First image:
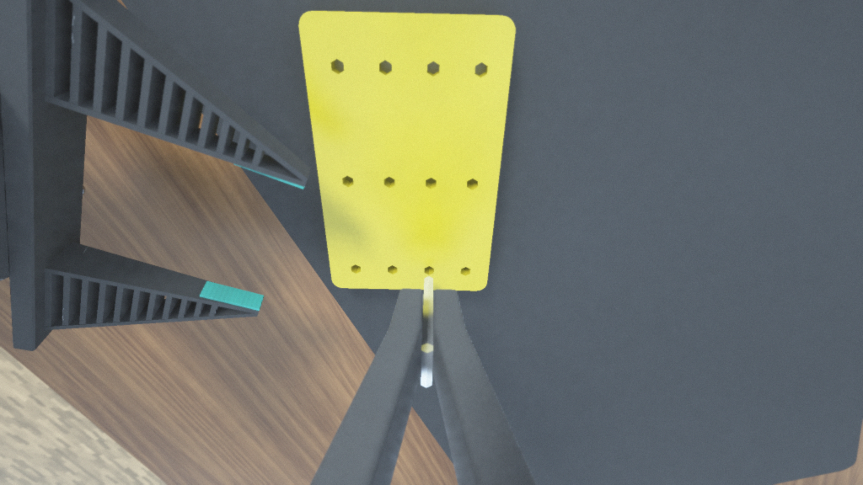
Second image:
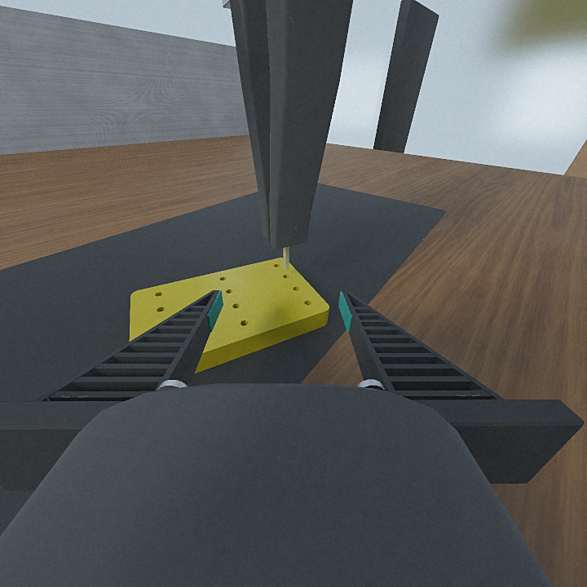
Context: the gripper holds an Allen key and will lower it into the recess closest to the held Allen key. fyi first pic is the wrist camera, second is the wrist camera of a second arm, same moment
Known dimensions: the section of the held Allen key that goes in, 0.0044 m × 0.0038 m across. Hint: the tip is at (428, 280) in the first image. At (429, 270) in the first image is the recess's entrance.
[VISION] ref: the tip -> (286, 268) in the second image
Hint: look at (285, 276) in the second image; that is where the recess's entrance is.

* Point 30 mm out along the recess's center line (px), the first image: (428, 316)
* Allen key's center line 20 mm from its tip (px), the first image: (428, 311)
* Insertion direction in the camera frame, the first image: [0.01, -0.50, 0.86]
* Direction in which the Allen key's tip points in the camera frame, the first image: [0.01, -0.50, 0.86]
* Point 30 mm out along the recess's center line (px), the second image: (285, 236)
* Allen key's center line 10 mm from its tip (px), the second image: (286, 255)
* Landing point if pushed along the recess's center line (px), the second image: (286, 276)
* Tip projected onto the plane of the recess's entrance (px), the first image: (429, 270)
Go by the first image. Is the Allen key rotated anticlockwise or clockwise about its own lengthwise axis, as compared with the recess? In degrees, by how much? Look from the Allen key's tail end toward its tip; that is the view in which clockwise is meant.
Hard to tell from this view: somewhere between 23 degrees clockwise and 5 degrees anticlockwise. I'd look again from closer, or from another side.
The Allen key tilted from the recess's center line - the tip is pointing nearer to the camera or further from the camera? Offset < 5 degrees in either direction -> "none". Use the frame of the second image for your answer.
none
